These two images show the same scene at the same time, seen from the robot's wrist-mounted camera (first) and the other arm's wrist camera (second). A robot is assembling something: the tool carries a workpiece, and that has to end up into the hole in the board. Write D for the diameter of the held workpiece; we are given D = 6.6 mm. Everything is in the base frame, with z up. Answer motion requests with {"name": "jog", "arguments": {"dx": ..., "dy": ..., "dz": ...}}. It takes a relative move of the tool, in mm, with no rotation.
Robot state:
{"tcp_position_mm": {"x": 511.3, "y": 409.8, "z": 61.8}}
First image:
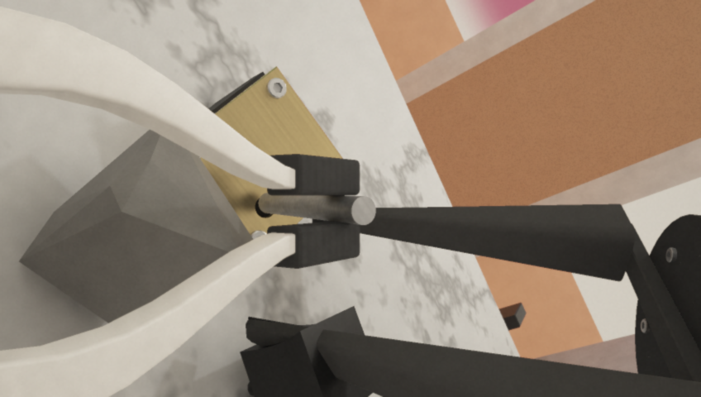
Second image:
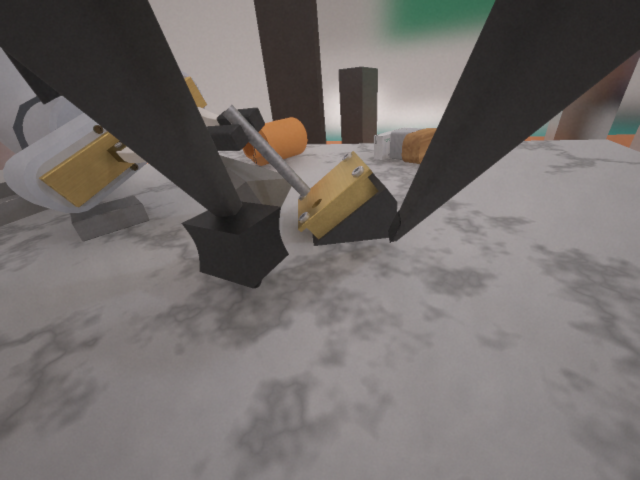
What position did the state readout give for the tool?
{"x": 511.3, "y": 409.8, "z": 61.8}
